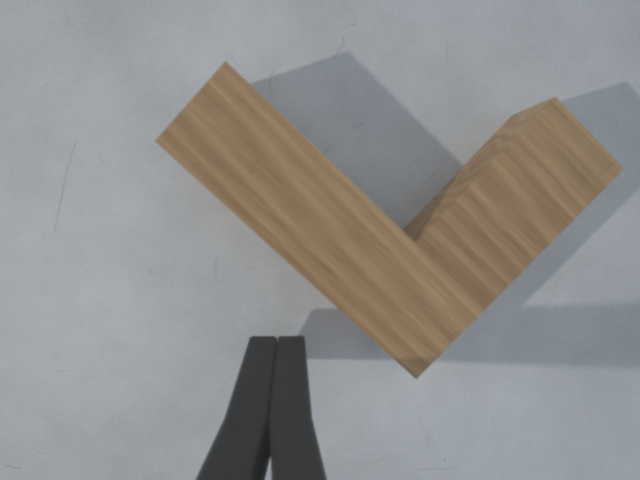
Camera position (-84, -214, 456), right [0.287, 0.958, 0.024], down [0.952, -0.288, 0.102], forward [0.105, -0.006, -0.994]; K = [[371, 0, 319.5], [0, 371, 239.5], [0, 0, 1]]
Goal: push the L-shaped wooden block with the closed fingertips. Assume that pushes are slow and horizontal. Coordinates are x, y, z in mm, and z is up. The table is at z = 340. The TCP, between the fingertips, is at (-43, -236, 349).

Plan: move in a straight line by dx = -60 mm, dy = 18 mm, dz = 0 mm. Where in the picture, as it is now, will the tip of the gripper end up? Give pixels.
(277, 140)

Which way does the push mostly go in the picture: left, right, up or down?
up

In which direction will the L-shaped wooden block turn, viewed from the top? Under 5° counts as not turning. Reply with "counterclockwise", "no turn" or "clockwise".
clockwise
